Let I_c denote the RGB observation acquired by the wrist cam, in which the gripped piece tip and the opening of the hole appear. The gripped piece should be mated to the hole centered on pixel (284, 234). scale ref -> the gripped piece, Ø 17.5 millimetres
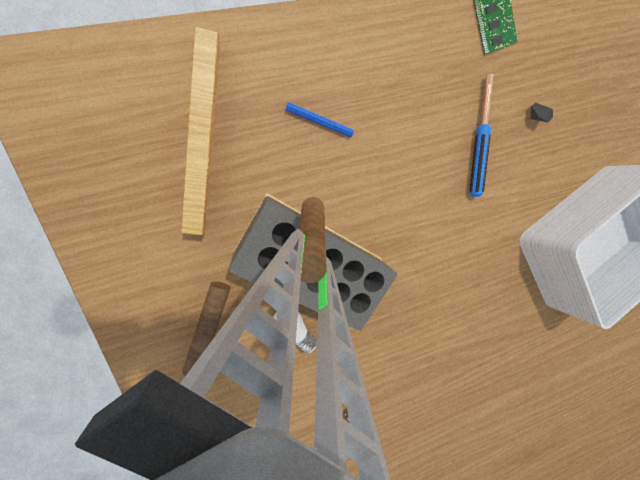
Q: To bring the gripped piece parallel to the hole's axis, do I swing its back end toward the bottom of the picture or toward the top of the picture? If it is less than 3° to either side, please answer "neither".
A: up
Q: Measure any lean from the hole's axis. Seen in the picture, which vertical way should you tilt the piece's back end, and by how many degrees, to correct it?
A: Up, 12.7°
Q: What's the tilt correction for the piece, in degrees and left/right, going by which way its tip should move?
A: 11.8° left
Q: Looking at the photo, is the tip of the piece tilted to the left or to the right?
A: To the right.
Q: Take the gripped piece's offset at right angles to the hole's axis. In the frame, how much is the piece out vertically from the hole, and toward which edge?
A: 20.9 mm, toward the top edge
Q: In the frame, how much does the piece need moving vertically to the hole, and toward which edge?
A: 20.9 mm, toward the bottom edge
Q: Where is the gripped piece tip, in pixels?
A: (313, 207)
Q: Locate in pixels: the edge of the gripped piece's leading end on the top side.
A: (312, 196)
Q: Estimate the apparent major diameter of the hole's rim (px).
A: 25
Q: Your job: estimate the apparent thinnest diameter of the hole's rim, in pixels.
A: 24
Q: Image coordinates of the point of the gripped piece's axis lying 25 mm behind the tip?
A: (312, 221)
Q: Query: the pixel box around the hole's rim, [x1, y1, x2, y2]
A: [271, 222, 296, 246]
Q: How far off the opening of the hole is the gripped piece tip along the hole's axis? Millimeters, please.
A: Hard to tell from this far: probably 0 to 12 mm. A closer look would settle it.
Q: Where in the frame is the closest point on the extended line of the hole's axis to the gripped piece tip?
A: (284, 235)
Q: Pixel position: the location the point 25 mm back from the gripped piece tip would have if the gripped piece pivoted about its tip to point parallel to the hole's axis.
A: (319, 213)
